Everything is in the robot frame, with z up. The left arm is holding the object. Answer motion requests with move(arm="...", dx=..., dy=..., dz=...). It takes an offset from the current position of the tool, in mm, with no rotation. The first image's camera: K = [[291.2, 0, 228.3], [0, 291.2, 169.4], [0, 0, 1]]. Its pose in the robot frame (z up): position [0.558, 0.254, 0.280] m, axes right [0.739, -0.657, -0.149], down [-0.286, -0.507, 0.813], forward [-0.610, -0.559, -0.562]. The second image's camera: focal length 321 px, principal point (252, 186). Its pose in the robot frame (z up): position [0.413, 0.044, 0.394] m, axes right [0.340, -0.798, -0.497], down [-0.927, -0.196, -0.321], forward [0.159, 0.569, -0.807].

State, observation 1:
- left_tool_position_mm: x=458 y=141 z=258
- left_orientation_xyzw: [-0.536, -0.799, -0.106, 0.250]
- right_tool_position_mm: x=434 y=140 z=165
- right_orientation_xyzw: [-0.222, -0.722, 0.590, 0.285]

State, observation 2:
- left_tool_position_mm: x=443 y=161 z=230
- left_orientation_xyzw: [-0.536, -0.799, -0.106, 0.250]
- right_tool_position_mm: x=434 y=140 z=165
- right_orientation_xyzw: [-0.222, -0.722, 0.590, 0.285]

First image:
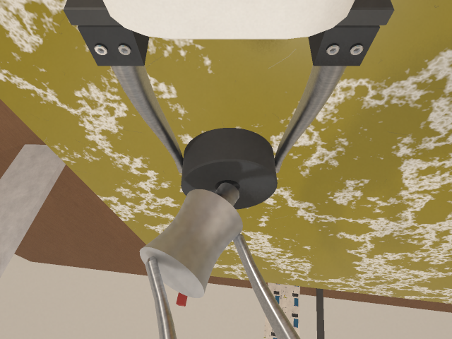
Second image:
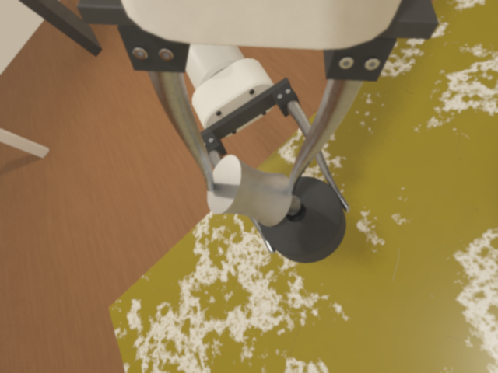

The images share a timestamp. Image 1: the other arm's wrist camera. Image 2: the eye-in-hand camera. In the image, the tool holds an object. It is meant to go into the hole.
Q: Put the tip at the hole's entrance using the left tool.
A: move(arm="left", dx=-3, dy=-1, dz=-4)
